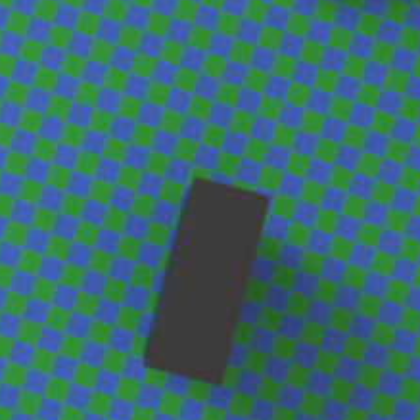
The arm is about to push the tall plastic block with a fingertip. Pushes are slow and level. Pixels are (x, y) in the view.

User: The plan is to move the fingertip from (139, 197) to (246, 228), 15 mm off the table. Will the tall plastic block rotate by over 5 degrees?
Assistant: Yes.
